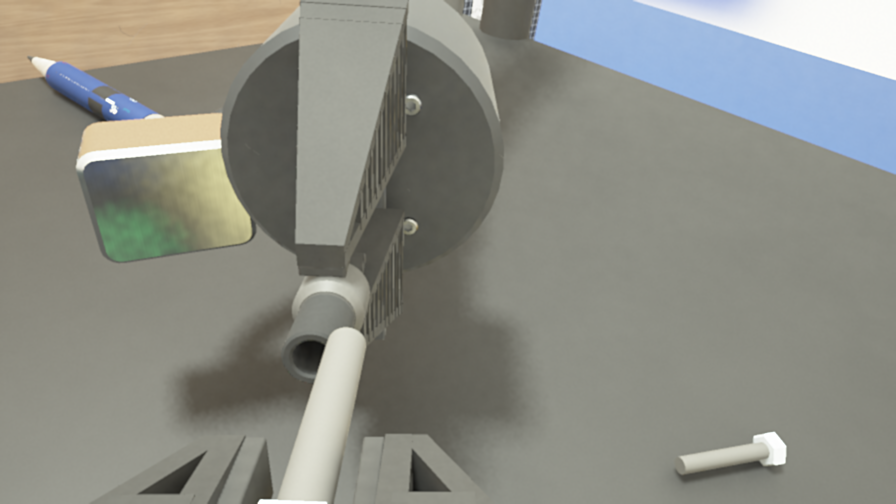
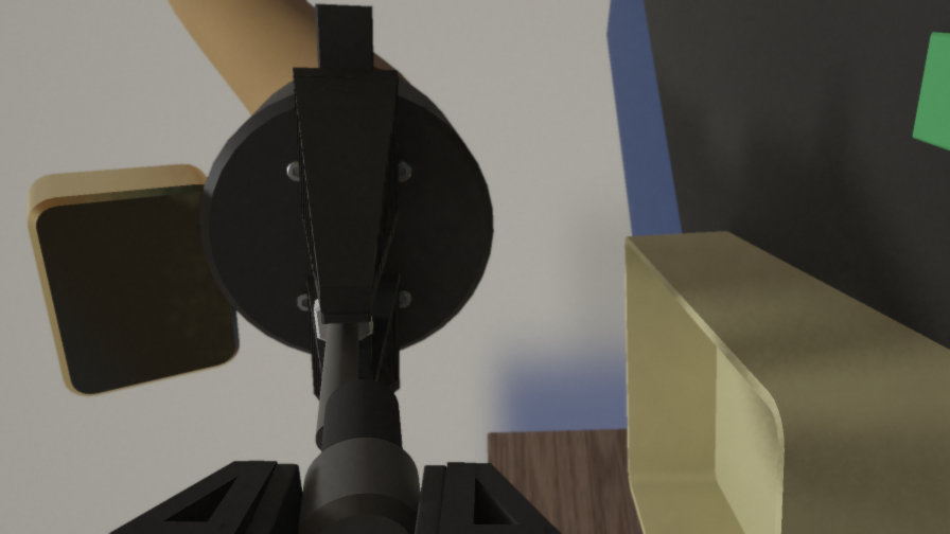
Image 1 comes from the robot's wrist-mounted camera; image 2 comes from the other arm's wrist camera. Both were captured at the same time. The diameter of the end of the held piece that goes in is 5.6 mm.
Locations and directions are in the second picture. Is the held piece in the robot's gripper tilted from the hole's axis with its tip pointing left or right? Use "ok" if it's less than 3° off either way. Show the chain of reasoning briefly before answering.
Tip at (336, 438)
30 mm back along its center line: (343, 333)
If it were straight, that would be at (343, 332)
The difference has a component of 0.2 px left
At about 5.78 px/mm, that's 0.2 / 5.78 = 0.0 mm
Its back end leans asin(0.0 / 30) = 0° that way
So: ok

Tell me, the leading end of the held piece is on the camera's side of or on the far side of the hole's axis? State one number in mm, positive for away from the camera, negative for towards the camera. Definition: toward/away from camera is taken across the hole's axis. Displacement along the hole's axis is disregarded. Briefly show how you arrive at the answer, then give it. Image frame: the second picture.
The second picture: tip at (336, 438), hole at (362, 408)
The first picture: tip at (346, 344), hole at (312, 359)
Let g be the gap along the axis, d the offset away from the second picture's camera, and s the offset to the right in the second picture
s ≈ -3.2 mm
In the second picture it looks -3.8 mm out along the axis: 0.57 g - 0.82 d - 0.03 s = -3.8
In the first picture it looks 4.0 mm across the axis (right is positive): 0.91 d + 0.41 s = 4.0
Solving: g = 1.6 mm, d = 5.8 mm
So: 5.8

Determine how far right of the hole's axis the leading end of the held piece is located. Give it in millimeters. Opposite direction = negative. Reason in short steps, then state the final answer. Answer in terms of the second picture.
Tip at (336, 438), hole at (362, 408)
Gap along the axis ≈ 1.5 mm
Pushed straight in, it lands at (336, 446)
Its miss has a component of 25.1 px left
Scale that way ≈ 7.79 px/mm
Offset = 25.1 / 7.79 = 3.2 mm
So: -3.2
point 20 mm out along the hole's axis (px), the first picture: (279, 452)
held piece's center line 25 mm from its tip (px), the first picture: (314, 467)
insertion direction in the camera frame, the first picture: [-0.02, -0.39, 0.92]
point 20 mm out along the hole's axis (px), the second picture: (362, 335)
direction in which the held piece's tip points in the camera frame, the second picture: [0.17, 0.37, -0.91]
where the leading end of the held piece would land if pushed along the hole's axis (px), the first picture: (348, 338)
